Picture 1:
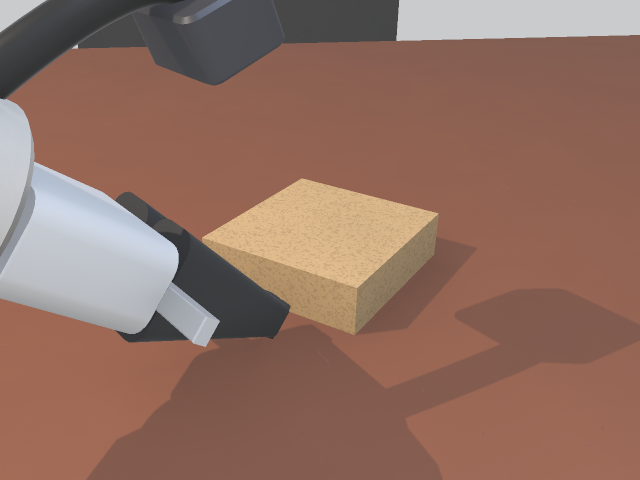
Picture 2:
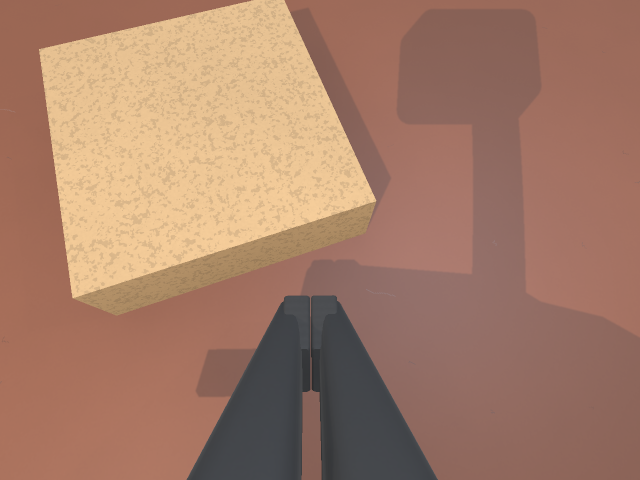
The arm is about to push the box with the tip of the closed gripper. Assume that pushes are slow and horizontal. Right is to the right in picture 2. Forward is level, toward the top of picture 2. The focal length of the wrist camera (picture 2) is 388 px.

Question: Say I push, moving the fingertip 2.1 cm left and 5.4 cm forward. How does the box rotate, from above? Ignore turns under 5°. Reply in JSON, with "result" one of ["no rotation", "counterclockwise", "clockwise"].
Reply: {"result": "counterclockwise"}

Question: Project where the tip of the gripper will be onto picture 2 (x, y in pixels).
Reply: (248, 152)

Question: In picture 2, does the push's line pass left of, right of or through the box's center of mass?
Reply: Right of it

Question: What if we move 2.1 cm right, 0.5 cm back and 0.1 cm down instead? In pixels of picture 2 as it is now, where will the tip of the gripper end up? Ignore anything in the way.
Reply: (385, 335)
